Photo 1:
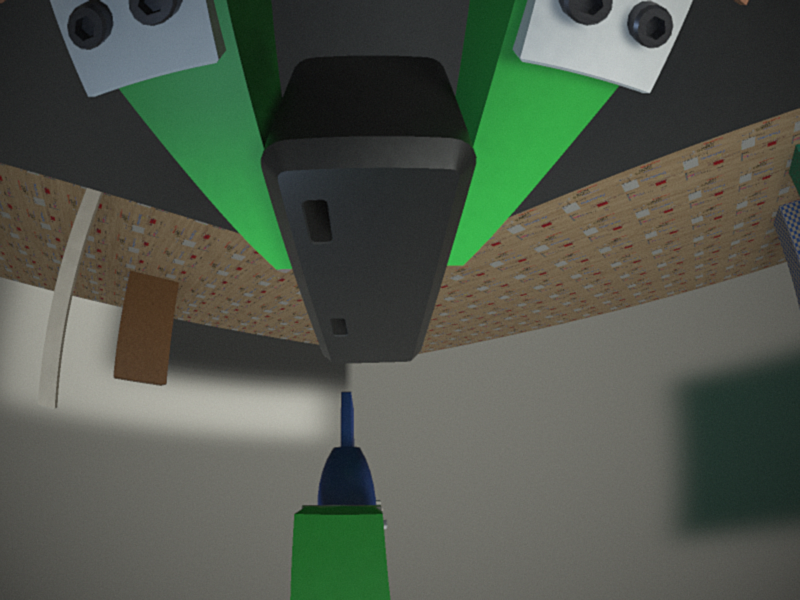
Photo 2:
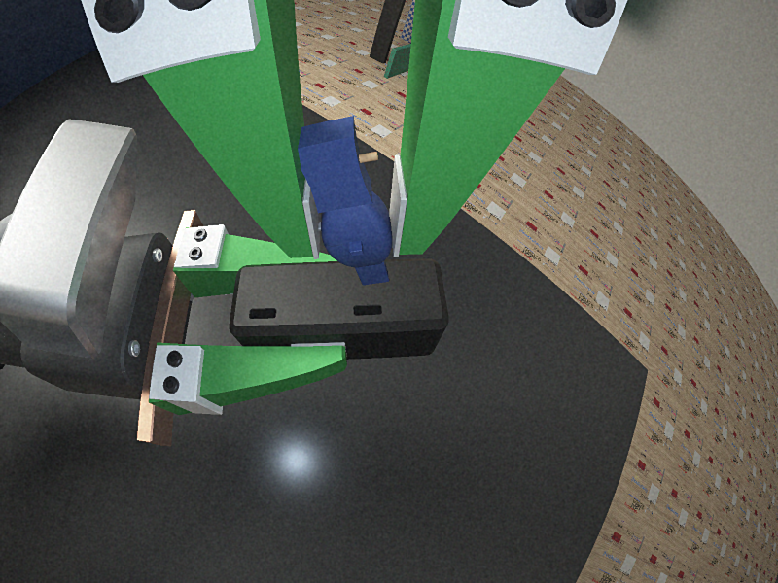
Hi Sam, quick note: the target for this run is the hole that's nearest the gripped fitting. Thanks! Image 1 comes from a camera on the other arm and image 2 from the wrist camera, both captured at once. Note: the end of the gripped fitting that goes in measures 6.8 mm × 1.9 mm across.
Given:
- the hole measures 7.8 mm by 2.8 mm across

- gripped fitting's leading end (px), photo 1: (347, 399)
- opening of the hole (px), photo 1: (339, 327)
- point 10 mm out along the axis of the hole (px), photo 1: (338, 377)
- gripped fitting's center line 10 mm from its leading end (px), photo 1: (347, 451)
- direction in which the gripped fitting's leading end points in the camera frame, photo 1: [-0.07, -0.75, 0.66]
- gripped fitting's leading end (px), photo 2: (375, 280)
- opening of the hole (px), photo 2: (367, 309)
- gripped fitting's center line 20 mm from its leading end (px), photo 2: (357, 231)
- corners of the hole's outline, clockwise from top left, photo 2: (353, 306), (381, 304), (382, 314), (354, 315)
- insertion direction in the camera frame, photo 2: [-0.06, 0.48, 0.87]
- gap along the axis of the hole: 13.6 mm
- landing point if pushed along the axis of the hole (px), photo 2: (374, 305)
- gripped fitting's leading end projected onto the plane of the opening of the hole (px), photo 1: (347, 331)

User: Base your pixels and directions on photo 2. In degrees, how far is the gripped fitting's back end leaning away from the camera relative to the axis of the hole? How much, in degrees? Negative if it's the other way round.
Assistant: -1

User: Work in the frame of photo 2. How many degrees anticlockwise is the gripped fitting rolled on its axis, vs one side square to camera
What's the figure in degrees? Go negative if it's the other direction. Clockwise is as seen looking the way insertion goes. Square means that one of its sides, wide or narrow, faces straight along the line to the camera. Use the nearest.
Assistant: -14

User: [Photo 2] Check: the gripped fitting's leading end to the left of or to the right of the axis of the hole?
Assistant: right

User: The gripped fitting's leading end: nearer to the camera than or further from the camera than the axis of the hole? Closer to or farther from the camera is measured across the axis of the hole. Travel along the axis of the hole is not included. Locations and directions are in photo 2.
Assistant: further

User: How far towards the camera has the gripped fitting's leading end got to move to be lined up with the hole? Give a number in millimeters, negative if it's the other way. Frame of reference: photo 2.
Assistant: 1.6

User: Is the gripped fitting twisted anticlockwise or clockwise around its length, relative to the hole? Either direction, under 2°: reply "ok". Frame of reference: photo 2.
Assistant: ok

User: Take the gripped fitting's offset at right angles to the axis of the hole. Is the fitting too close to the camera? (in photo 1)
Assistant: No.
